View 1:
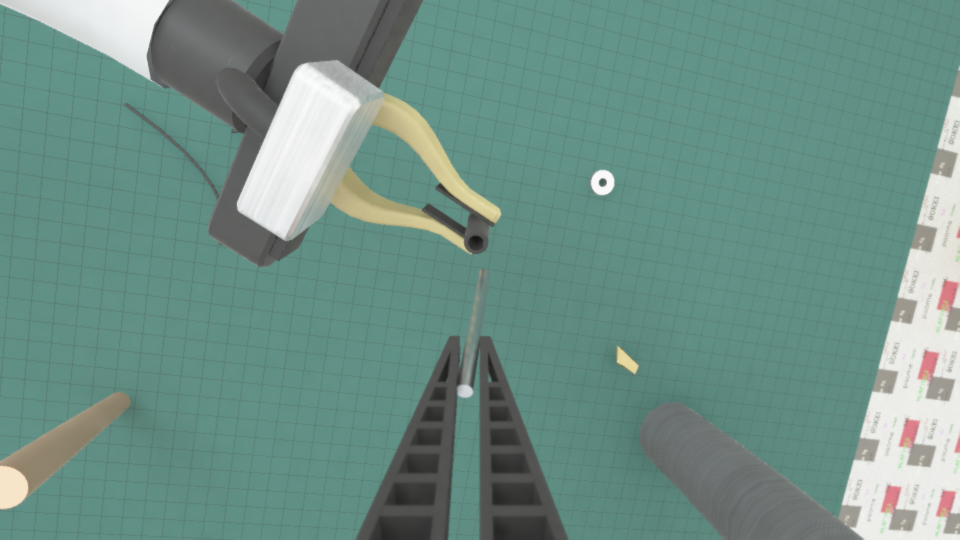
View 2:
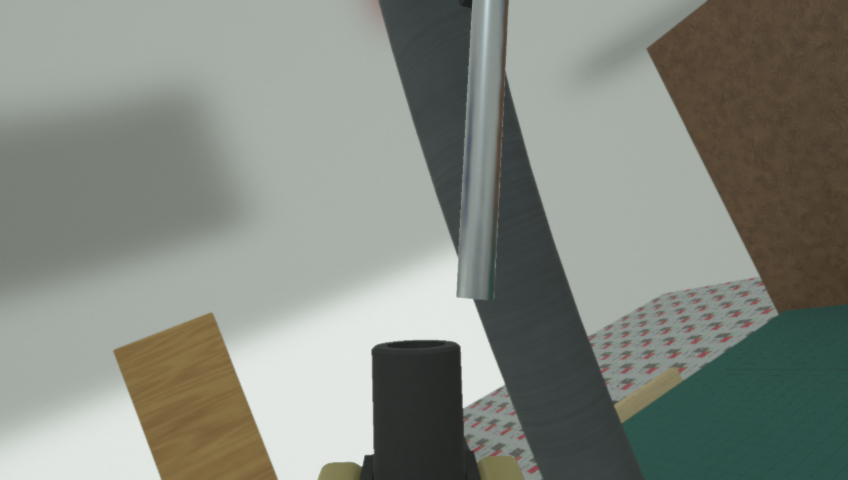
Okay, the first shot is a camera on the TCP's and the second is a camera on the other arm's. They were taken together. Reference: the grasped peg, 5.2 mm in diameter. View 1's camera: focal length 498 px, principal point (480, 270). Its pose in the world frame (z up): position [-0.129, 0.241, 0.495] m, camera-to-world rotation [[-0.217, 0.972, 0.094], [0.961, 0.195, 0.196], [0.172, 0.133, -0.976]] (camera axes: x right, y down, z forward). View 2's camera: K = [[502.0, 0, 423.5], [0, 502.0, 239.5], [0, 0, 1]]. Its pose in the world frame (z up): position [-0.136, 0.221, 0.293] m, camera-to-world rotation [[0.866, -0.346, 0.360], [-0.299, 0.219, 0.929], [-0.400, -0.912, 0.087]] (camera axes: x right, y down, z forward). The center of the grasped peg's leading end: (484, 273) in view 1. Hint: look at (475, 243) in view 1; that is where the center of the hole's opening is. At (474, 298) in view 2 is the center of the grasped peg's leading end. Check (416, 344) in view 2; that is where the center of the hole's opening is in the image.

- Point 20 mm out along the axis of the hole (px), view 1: (473, 263)
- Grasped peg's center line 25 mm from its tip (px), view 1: (478, 307)
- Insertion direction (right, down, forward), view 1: [0.04, -0.43, 0.90]
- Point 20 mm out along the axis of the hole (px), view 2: (411, 175)
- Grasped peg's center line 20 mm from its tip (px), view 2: (482, 155)
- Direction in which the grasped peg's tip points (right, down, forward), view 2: [-0.06, 1.00, -0.08]
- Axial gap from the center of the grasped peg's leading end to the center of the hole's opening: 5 mm
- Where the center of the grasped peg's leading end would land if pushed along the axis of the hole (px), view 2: (476, 333)
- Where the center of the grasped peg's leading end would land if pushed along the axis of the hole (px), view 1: (484, 269)
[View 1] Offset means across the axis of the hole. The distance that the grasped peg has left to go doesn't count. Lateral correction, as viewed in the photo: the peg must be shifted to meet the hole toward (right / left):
Left
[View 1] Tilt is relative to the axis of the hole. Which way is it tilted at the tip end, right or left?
right
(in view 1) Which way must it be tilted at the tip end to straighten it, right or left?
left
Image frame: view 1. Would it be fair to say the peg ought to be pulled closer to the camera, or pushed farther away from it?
pulled
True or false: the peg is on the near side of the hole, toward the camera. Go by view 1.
False
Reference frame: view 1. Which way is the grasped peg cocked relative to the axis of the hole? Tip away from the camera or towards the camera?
Towards
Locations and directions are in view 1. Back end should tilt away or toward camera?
toward
